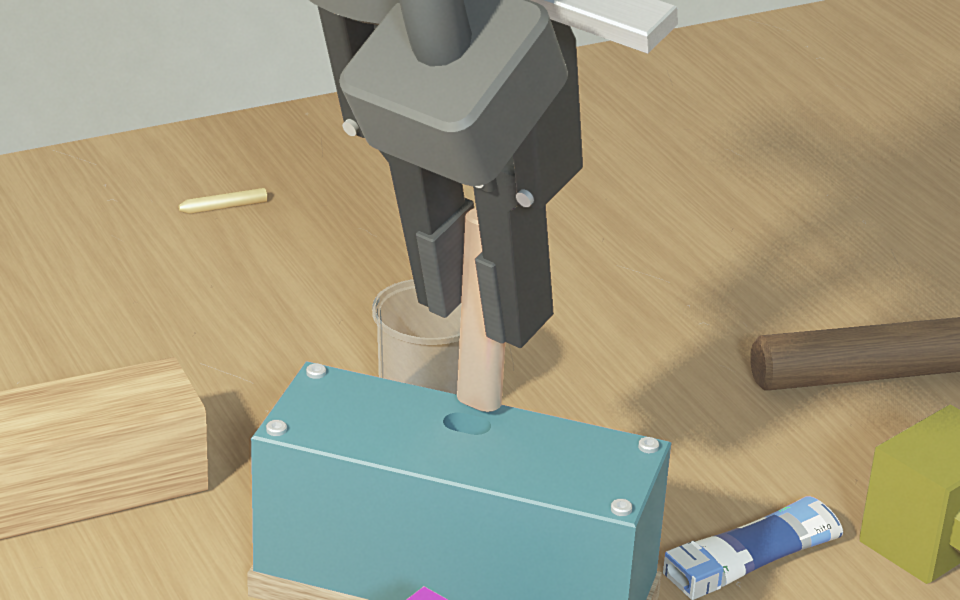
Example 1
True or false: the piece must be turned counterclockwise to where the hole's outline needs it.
True

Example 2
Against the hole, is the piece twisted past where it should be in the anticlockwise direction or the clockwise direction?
clockwise

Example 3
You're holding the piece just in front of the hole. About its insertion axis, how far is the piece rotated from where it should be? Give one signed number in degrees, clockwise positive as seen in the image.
+15°

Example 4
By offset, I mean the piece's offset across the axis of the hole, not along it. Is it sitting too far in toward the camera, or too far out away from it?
Too far out away from it

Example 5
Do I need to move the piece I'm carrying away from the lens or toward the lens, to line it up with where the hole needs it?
I need to move it toward the lens.

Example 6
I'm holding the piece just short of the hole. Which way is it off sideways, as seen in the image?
Right.

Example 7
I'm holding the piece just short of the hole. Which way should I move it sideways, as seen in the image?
Left.

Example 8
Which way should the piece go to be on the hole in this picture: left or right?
left

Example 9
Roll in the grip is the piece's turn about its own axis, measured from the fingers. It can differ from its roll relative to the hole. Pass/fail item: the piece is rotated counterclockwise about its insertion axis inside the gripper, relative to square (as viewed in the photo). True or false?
True

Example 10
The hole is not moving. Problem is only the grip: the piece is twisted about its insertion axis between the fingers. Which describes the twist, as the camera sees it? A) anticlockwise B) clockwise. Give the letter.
A
